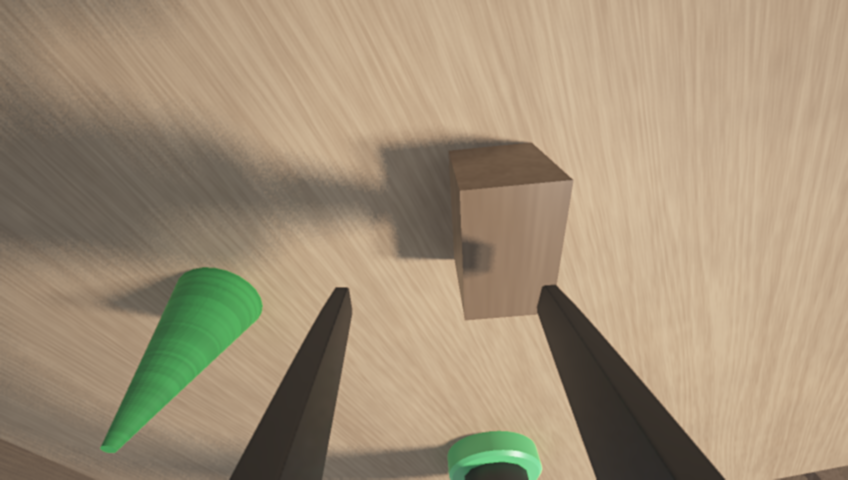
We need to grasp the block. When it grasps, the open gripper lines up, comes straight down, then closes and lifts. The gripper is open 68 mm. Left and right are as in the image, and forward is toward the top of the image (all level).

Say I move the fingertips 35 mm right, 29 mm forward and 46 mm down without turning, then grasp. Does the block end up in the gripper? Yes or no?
Yes

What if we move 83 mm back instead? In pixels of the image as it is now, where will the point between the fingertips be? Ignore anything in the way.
[439, 423]

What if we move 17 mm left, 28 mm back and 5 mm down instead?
[402, 341]

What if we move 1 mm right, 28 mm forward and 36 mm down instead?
[442, 186]

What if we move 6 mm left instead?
[429, 297]

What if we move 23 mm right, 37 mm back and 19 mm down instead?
[487, 329]

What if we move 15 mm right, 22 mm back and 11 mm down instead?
[475, 318]

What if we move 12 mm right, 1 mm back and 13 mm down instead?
[473, 277]
